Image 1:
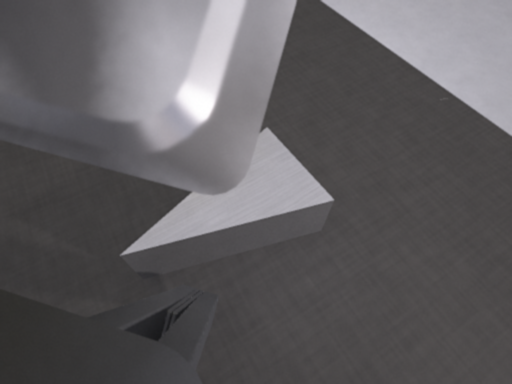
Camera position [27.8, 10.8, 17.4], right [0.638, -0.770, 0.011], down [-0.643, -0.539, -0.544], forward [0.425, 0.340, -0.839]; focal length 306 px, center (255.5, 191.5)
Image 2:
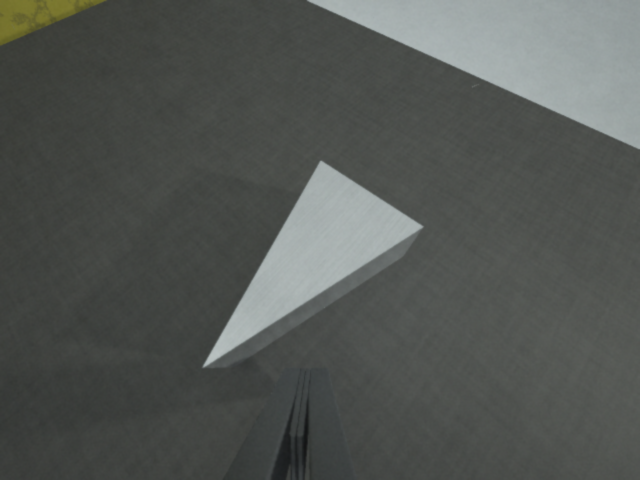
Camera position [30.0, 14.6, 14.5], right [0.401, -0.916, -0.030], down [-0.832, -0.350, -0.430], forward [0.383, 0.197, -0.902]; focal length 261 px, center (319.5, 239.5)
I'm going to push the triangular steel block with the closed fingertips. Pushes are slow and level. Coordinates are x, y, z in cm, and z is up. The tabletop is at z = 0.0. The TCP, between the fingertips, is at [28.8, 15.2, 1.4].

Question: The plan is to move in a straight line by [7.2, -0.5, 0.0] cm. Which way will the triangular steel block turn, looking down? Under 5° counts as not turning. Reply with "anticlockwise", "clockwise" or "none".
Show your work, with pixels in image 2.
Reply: The push goes from [306, 385] to [369, 251].
In image 2, it goes mostly up.
The center of mass is at [323, 254].
The push's line passes right of the center of mass.
Pushing up, right of the center of mass, turns it counterclockwise.
Answer: anticlockwise

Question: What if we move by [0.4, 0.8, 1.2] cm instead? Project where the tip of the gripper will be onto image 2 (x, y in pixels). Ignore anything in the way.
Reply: [290, 368]

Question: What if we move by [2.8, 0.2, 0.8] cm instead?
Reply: [326, 320]

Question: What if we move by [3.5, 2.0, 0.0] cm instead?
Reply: [298, 295]

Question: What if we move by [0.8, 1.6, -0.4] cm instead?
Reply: [283, 351]

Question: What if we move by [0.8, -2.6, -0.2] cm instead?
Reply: [368, 393]

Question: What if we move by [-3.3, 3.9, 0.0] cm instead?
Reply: [191, 425]
